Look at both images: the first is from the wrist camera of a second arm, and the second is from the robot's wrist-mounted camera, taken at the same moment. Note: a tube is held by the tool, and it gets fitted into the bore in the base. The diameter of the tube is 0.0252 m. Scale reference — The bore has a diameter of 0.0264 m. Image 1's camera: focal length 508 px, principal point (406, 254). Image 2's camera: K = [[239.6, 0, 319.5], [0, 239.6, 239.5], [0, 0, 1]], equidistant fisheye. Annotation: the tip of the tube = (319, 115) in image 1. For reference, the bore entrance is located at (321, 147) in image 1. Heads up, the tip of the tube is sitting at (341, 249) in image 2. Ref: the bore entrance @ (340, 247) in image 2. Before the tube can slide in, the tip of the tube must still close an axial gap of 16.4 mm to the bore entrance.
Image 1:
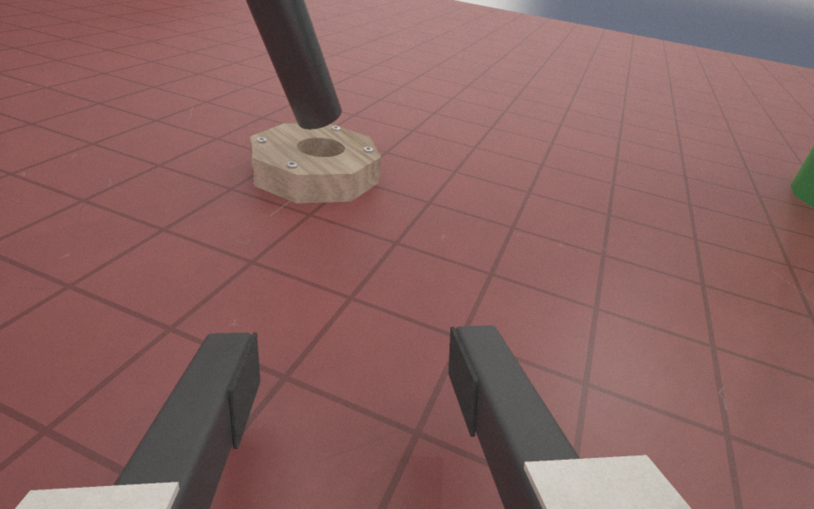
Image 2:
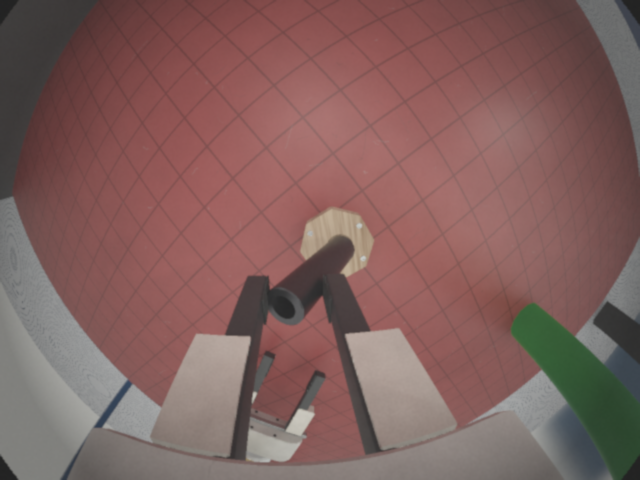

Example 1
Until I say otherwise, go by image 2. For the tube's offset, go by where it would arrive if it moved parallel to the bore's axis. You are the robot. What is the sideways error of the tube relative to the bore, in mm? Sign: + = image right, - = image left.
+1.0 mm
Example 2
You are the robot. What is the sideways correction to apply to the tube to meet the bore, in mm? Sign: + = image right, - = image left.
-1.0 mm
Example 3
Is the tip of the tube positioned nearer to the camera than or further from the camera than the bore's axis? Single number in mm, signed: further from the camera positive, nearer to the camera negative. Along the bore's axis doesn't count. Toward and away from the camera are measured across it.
-3.6
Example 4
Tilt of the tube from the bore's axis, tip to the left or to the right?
Right
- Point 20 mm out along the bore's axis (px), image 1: (321, 111)
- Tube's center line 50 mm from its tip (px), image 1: (284, 24)
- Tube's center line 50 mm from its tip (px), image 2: (319, 271)
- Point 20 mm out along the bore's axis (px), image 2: (341, 254)
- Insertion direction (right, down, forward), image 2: [0.02, -0.29, 0.96]
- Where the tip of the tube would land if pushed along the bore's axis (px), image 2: (340, 243)
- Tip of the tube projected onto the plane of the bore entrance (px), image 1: (318, 144)
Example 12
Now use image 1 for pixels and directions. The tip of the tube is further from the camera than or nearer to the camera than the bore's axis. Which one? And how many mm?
Further, 3.6 mm
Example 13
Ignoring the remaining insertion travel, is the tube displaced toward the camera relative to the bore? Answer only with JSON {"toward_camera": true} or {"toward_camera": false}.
{"toward_camera": false}
